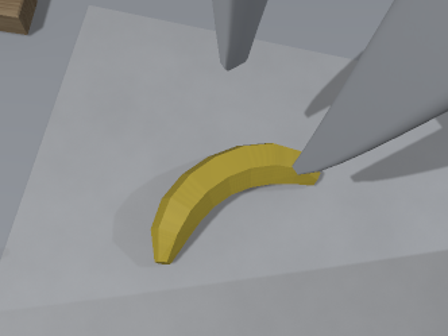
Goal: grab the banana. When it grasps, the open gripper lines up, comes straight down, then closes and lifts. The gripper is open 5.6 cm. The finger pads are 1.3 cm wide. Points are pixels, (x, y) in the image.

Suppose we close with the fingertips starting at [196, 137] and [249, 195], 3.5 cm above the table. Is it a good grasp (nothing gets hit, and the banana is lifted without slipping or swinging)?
No
